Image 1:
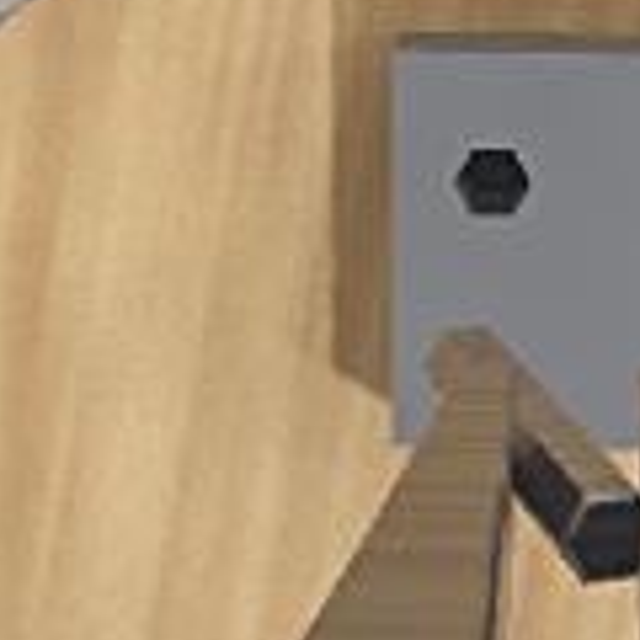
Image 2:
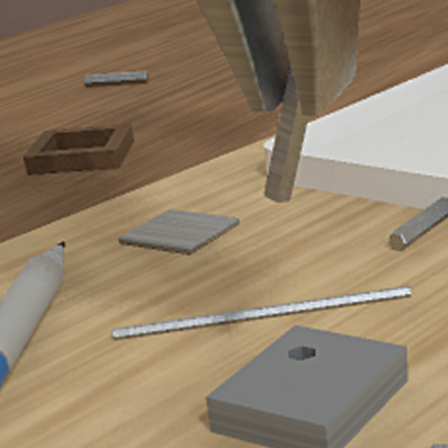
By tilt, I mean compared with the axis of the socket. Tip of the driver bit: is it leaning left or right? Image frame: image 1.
Left.

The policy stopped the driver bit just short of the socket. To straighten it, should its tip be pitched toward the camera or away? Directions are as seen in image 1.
Its tip should be pitched toward the camera.

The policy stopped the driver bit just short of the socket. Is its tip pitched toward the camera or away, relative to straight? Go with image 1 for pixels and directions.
Its tip is pitched away from the camera.

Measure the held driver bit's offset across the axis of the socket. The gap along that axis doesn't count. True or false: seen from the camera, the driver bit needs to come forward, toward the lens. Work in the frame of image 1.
True

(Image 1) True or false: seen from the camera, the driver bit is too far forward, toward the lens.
False

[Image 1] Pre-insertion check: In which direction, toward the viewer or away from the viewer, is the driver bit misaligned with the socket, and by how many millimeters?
Away from the viewer, 2.8 mm
